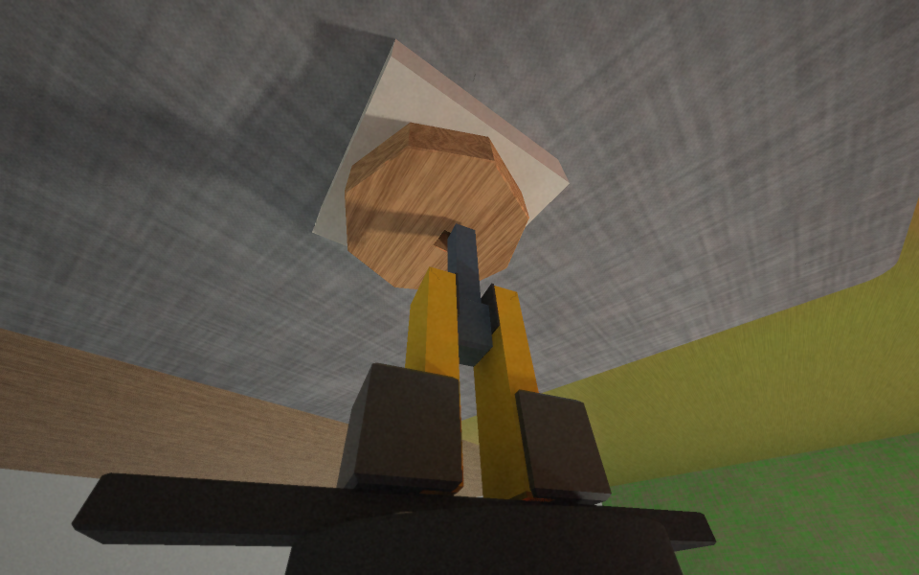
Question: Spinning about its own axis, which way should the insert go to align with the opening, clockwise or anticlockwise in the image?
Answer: It should go clockwise.
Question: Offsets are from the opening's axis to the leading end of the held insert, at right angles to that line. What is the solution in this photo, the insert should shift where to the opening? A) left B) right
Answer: A
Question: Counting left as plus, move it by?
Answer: 5.0 mm
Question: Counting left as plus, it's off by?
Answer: -5.0 mm
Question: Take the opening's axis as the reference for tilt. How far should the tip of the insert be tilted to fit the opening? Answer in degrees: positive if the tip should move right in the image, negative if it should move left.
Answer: -2°
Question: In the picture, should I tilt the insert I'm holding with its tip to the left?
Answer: Yes
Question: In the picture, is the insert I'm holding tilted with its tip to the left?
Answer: No
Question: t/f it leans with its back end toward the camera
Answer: true
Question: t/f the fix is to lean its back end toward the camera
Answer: false
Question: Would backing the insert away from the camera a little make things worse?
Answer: No
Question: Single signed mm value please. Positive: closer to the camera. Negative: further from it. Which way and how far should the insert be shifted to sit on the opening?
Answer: -6.4
